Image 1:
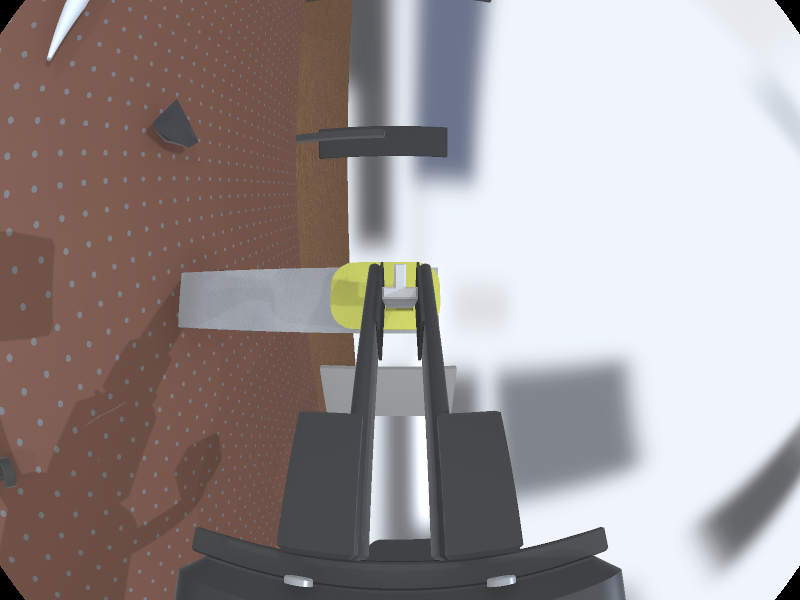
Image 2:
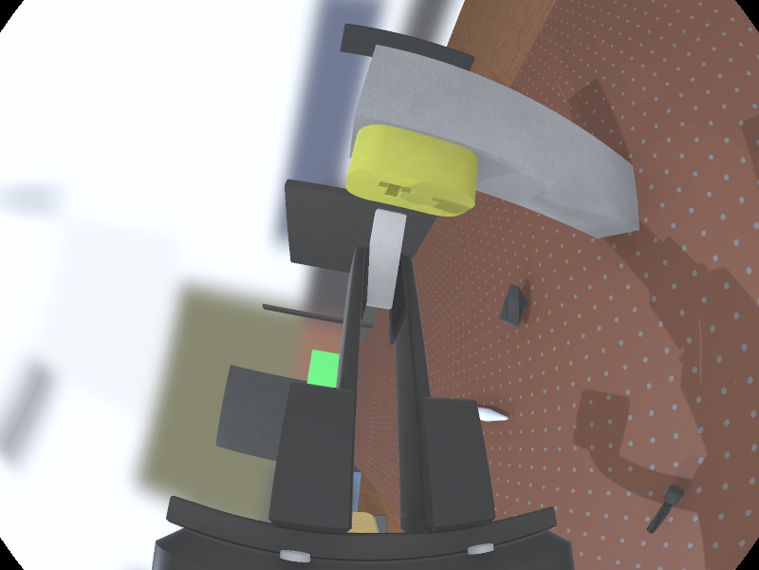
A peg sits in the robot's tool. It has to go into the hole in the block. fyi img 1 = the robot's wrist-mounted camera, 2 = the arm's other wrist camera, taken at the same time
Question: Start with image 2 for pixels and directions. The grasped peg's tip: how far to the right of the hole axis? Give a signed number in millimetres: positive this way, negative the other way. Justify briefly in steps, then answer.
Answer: Leading end at (389, 214), hole at (393, 191)
Gap along the axis ≈ 10.8 mm
Pushed straight in, it lands at (393, 190)
Its miss has a component of 0.6 px left
Scale that way ≈ 2.41 px/mm
Offset = 0.6 / 2.41 = 0.2 mm
Answer: -0.2
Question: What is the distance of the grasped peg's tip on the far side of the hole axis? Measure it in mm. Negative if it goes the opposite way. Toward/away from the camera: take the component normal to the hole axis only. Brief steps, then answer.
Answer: Leading end at (389, 214), hole at (393, 191)
Gap along the axis ≈ 10.8 mm
Pushed straight in, it lands at (393, 190)
Its miss has a component of 0.5 px to the near side
Scale that way ≈ 0.89 px/mm
Offset = 0.5 / 0.89 = 0.6 mm
Answer: -0.6
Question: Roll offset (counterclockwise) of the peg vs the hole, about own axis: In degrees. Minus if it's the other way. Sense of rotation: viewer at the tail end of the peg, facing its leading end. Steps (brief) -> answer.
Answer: Across its leading end, its midline runs from (376, 212) to (401, 217)
Matched to the hole, that would run from (376, 212) to (401, 217)
So it's rolled about 0°
Answer: 0
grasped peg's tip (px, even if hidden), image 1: (400, 295)
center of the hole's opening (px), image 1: (399, 296)
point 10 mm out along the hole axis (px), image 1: (399, 294)
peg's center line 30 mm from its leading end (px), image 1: (400, 284)
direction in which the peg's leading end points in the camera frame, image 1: [0.00, 0.11, 0.99]
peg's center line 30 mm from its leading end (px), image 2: (376, 288)
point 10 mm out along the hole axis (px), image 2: (390, 213)
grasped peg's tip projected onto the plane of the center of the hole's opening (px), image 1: (399, 297)
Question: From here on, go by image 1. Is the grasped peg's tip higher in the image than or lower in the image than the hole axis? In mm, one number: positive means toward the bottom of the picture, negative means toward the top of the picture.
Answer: 0.5
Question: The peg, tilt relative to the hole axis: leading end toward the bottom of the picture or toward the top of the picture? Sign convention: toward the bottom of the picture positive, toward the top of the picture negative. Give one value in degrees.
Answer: 0
